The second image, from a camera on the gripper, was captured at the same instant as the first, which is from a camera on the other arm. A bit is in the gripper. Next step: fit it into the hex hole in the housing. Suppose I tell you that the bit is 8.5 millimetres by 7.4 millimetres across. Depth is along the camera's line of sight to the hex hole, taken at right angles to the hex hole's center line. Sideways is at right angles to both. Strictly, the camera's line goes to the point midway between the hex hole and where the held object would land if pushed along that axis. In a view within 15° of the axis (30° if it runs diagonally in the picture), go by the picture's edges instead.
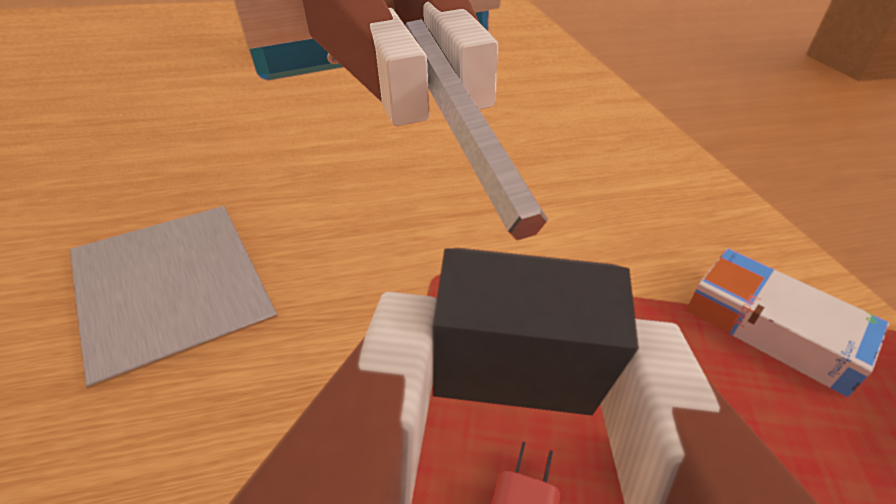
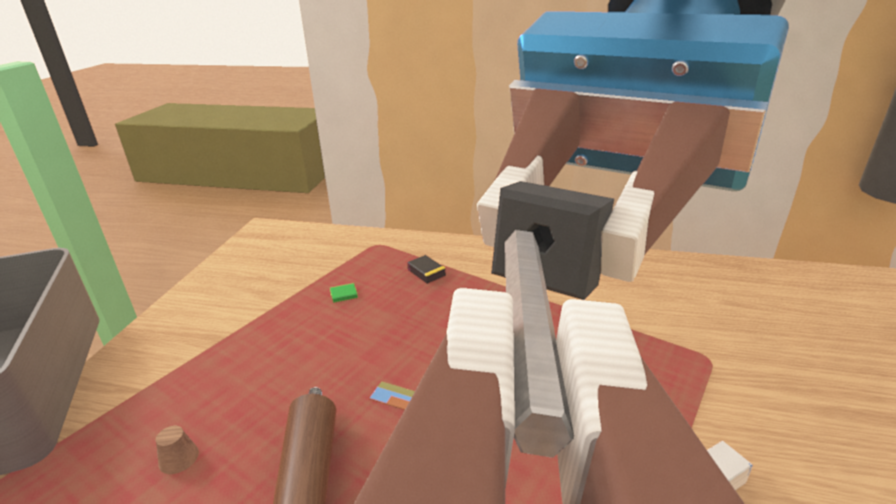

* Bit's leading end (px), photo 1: (529, 227)
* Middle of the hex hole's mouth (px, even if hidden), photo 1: (526, 287)
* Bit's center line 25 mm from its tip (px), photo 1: (480, 144)
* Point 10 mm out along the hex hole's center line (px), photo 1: (528, 243)
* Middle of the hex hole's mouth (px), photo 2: (539, 238)
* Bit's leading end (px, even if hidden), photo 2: (521, 244)
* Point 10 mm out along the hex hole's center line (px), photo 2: (524, 247)
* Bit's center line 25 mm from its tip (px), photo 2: (525, 283)
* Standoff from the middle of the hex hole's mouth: 1.3 cm
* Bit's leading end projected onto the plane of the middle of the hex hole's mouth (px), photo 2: (540, 233)
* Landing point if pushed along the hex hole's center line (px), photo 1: (527, 282)

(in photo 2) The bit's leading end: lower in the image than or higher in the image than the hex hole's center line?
Higher

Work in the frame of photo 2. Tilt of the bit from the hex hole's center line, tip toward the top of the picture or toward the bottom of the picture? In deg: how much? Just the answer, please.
18° up

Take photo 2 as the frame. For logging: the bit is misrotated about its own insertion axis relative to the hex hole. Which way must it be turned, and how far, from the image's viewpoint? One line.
counterclockwise 3 degrees

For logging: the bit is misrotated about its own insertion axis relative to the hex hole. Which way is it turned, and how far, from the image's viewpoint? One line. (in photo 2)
clockwise 3 degrees

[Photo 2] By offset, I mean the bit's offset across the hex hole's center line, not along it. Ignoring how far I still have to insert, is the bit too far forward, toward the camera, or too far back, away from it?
It's too far forward.

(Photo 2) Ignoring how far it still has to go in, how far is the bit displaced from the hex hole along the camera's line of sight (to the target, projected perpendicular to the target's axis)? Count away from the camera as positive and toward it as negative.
-1 mm

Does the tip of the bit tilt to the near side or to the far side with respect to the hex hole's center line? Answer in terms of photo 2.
Far side

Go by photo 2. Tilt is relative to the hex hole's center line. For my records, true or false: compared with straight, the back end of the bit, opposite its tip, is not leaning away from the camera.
True
